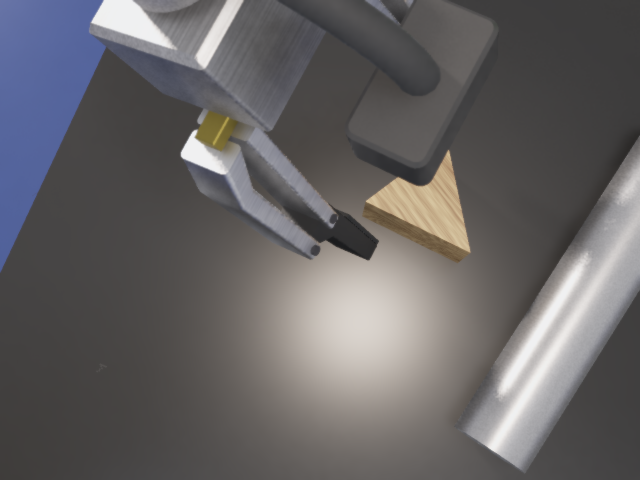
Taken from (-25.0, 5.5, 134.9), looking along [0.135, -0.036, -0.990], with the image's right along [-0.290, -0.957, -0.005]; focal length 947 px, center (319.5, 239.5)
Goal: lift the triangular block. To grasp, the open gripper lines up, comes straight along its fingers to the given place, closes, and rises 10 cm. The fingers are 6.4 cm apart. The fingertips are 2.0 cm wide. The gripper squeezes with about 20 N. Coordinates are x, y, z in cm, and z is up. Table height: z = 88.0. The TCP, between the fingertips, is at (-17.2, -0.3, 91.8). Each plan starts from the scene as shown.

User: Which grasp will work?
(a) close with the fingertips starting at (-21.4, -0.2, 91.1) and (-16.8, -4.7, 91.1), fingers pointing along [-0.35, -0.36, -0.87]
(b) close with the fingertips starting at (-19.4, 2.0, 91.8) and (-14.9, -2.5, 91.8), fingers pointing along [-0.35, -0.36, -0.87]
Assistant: (a)

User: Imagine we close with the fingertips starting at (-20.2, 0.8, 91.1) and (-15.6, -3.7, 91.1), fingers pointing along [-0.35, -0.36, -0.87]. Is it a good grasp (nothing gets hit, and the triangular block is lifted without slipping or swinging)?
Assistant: Yes

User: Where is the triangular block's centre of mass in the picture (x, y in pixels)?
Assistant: (422, 205)

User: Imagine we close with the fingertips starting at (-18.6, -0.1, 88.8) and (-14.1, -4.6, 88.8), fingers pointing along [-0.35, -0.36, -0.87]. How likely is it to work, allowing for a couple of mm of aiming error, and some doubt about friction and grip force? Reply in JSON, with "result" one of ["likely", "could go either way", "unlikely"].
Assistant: {"result": "unlikely"}

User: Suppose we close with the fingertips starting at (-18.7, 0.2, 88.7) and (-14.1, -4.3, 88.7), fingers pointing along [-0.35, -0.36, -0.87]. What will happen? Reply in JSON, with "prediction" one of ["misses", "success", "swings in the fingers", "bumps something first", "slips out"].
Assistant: {"prediction": "bumps something first"}

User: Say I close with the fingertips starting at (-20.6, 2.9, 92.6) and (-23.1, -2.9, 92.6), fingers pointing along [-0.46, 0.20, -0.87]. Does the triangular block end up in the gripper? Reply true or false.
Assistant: false

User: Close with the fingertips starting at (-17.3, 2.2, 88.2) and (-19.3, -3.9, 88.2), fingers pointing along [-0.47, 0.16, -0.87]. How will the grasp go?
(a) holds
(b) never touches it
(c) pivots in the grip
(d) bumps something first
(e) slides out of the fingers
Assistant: d

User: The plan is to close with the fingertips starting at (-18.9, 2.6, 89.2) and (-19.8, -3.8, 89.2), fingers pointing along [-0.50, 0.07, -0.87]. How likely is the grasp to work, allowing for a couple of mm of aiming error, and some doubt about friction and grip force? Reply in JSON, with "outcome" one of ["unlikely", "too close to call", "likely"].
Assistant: {"outcome": "likely"}

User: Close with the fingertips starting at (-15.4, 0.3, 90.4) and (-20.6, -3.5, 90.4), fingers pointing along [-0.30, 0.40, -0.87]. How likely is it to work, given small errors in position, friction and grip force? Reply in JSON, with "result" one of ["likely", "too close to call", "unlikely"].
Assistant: {"result": "too close to call"}
